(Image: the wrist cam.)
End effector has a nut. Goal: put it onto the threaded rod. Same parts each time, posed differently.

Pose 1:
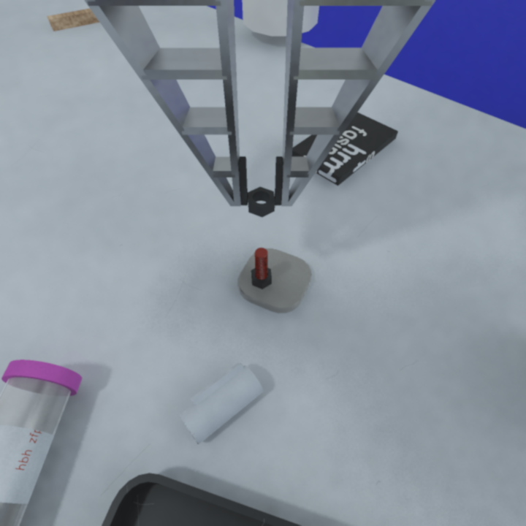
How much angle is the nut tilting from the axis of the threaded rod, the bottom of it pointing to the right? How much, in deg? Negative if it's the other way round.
-1
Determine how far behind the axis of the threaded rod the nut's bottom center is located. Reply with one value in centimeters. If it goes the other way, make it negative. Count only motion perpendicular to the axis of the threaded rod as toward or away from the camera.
-0.01

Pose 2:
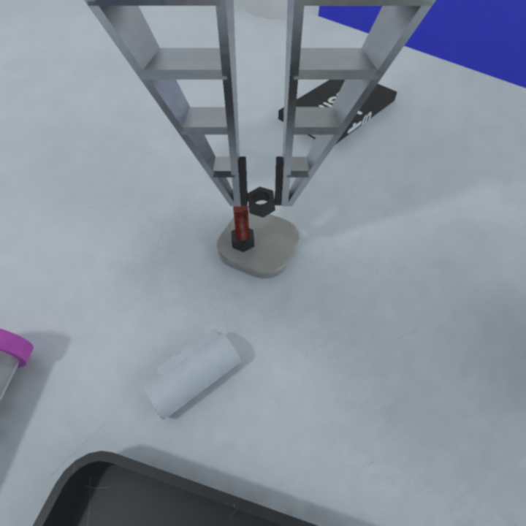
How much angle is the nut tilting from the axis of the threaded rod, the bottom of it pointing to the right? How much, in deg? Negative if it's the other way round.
+4
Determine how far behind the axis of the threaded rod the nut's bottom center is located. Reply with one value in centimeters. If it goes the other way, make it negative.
-0.37

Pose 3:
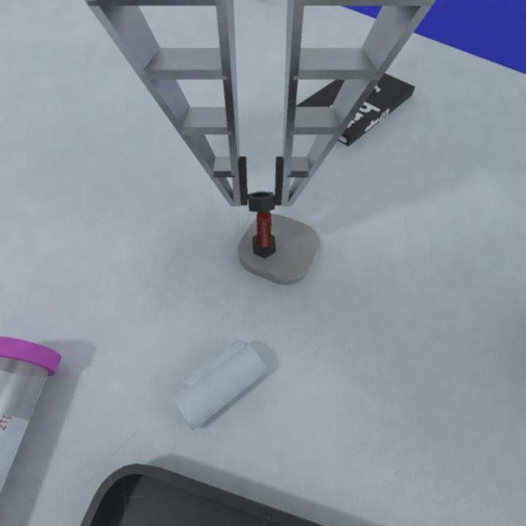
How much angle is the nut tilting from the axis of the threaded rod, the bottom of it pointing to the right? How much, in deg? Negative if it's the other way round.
+3
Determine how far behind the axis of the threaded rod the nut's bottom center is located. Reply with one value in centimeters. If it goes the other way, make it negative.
-0.08

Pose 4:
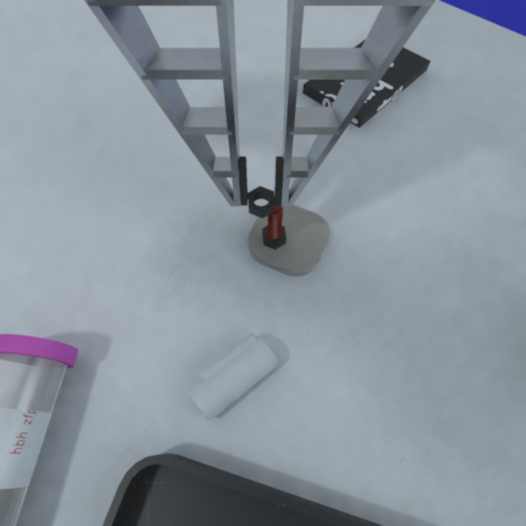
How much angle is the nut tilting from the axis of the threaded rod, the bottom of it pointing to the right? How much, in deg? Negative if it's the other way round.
0
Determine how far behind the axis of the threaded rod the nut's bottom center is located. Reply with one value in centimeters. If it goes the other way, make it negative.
-0.02

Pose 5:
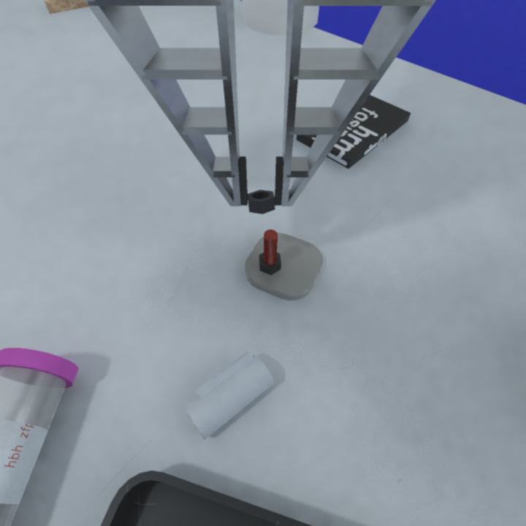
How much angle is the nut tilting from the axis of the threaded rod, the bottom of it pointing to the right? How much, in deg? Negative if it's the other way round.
+5
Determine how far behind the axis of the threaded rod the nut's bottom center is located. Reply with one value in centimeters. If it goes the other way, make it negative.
-0.04

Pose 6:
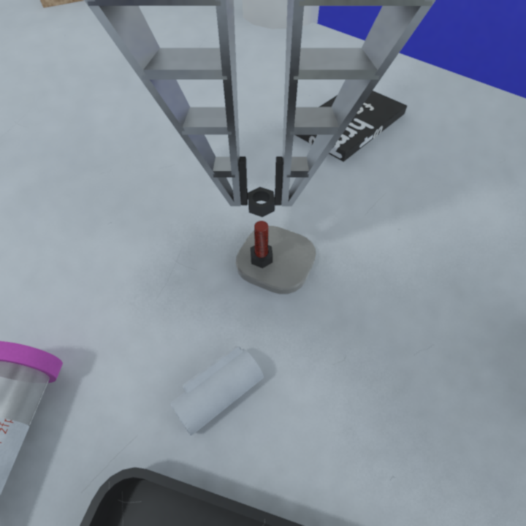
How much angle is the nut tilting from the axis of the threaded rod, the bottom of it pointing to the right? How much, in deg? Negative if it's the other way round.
0
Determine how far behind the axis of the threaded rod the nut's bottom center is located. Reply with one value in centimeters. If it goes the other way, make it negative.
0.00

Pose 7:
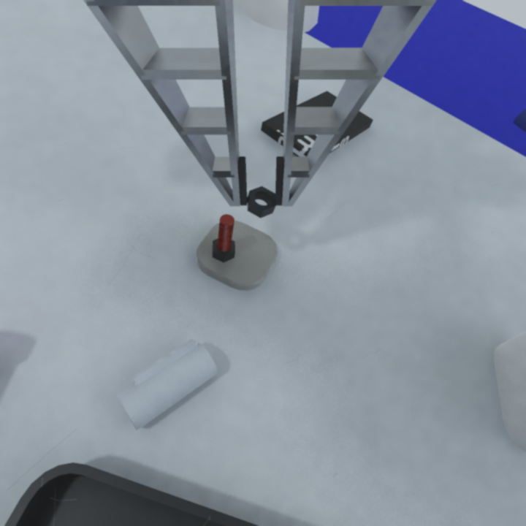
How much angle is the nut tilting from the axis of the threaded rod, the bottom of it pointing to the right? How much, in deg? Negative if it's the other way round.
-4

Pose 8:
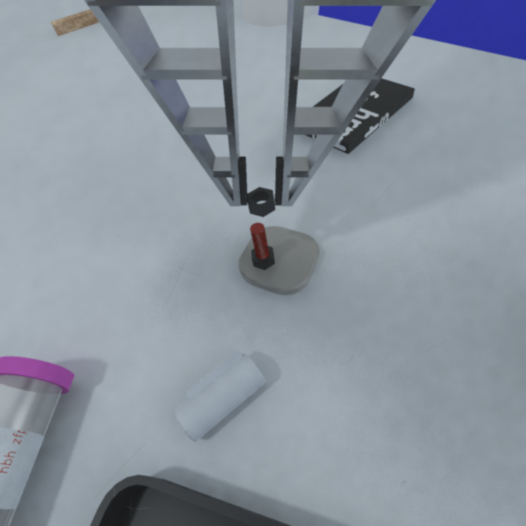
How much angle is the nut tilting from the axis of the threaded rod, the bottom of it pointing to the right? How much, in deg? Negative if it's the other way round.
0
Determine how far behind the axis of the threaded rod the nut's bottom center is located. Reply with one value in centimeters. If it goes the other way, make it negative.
+0.12
